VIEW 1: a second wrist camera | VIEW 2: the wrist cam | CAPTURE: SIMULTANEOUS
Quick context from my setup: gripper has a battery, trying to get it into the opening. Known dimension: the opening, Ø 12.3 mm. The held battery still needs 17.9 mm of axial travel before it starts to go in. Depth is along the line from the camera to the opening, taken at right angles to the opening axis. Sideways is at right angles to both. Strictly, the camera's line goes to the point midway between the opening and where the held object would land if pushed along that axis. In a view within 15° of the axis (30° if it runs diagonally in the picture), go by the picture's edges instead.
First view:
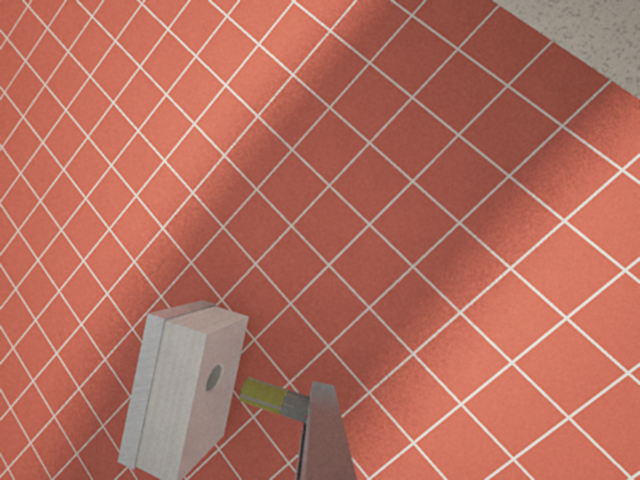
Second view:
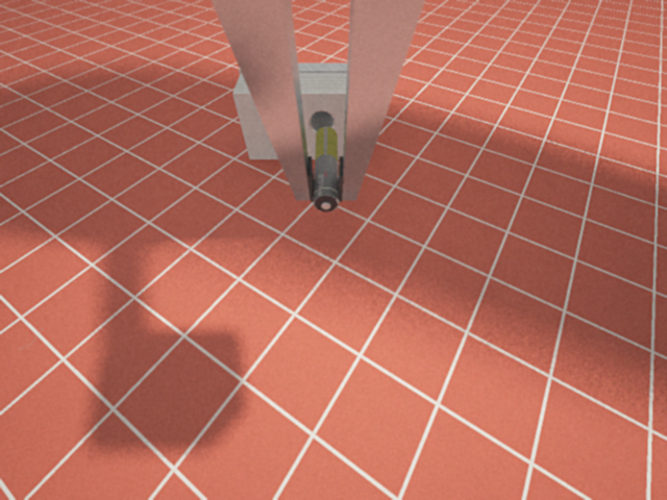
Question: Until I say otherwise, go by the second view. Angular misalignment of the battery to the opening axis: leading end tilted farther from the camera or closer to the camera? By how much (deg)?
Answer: Closer, 3°

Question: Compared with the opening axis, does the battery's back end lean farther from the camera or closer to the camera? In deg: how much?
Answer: Farther, 3°

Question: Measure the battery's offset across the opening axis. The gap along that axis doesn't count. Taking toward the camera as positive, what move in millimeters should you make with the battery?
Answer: -4.2 mm

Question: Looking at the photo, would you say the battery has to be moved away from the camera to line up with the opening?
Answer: Yes

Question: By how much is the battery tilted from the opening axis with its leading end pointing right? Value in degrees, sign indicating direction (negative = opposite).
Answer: -1
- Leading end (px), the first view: (244, 388)
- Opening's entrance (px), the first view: (215, 378)
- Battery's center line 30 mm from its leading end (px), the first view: (306, 409)
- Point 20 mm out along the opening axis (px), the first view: (251, 391)
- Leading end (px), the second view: (326, 135)
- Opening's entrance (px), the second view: (322, 123)
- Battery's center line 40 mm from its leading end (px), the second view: (326, 197)
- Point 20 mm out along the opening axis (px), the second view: (321, 145)
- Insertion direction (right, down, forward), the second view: [0.00, -0.81, 0.59]
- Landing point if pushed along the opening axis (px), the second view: (327, 115)
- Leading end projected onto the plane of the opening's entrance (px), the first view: (211, 376)
